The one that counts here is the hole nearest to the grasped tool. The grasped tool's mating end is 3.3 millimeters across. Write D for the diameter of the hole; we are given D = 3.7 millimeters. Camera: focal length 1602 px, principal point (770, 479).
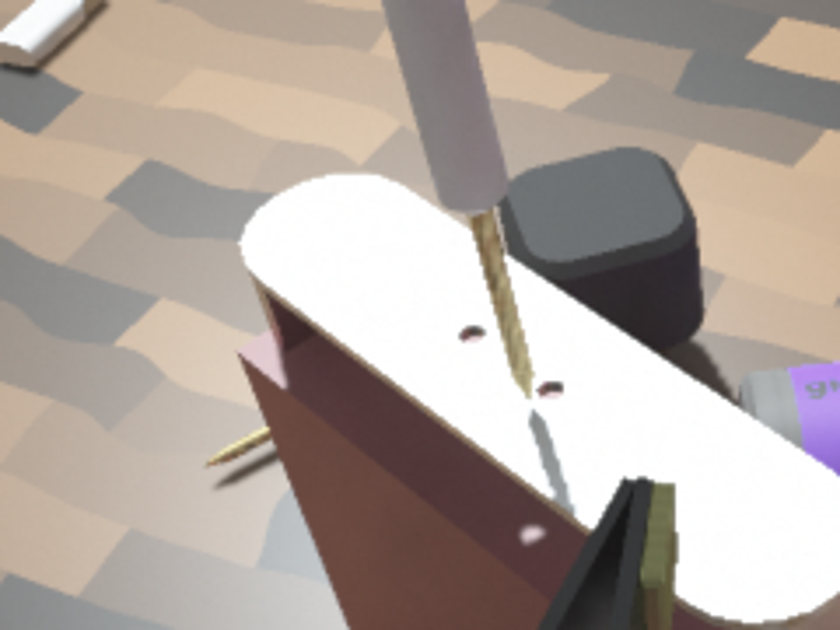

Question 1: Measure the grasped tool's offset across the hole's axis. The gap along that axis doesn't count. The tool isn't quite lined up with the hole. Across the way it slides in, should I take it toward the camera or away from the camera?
away
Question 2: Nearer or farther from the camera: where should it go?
farther
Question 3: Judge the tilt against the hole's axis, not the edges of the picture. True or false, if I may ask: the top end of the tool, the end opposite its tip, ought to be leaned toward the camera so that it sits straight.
True
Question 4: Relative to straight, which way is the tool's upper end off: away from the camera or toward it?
Its upper end is off away from the camera.
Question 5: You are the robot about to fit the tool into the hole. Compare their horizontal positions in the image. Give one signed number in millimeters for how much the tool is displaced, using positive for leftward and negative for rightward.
+3.1 mm
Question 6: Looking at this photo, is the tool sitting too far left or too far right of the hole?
It's sitting too far left.
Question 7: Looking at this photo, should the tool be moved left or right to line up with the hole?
It should be moved right.
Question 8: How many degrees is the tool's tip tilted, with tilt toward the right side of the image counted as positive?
2°
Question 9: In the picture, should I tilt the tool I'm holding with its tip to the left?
Yes
